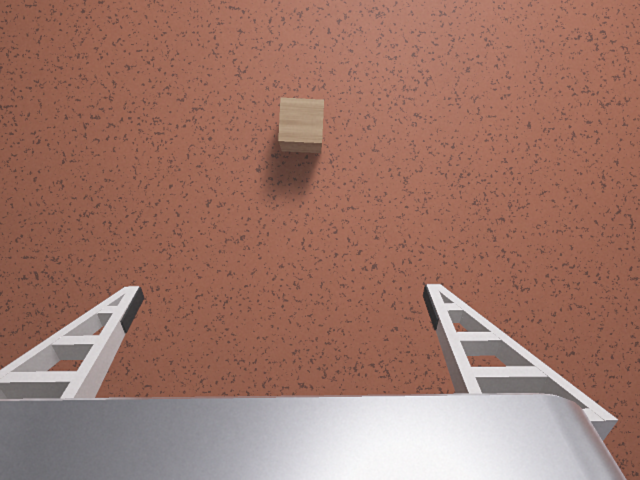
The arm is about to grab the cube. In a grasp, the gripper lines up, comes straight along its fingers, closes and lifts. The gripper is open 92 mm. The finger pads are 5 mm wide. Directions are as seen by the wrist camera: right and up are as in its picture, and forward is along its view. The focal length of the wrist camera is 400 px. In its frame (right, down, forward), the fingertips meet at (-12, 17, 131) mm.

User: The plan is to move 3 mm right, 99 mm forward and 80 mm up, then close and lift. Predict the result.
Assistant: The fingers miss it, and close on air.
